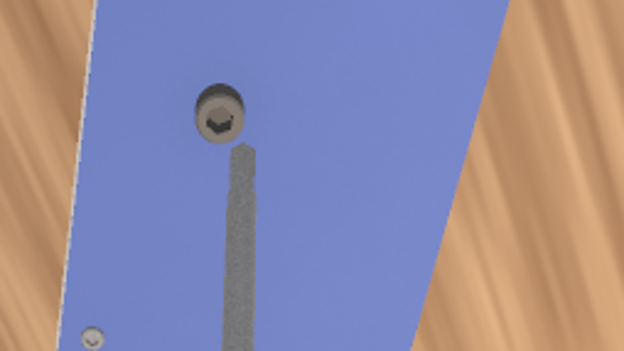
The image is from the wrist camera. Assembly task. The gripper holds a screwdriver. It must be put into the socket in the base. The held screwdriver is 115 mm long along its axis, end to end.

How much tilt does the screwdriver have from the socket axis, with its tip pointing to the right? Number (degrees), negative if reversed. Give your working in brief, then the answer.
Tip at (242, 154)
30 mm back along its center line: (239, 291)
If it were straight, that would be at (245, 239)
The difference has a component of 5.6 px to the left
At about 8.22 px/mm, that's 5.6 / 8.22 = 0.7 mm
Its back end leans asin(0.7 / 30) = 1° that way, so its tip points to the right
=> +1

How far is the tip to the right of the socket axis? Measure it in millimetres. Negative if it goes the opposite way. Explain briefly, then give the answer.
Tip at (242, 154), socket at (219, 120)
Gap along the axis ≈ 16.2 mm
Pushed straight in, it lands at (241, 116)
Its miss has a component of 22.0 px to the right
Scale that way ≈ 6.79 px/mm
Offset = 22.0 / 6.79 = 3.2 mm
=> +3.2

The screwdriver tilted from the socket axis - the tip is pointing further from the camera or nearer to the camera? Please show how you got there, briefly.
Tip at (242, 154)
30 mm back along its center line: (239, 291)
If it were straight, that would be at (245, 239)
The difference has a component of 54.2 px further from the camera
At about 7.75 px/mm, that's 54.2 / 7.75 = 7.0 mm
Its back end leans asin(7.0 / 30) = 13° that way, so its tip points nearer to the camera
=> nearer

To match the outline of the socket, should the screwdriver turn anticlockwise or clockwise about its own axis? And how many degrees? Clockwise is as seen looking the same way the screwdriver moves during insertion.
clockwise, 9°

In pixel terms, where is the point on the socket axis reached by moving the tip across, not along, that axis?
(219, 158)

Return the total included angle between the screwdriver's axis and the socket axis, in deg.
14°
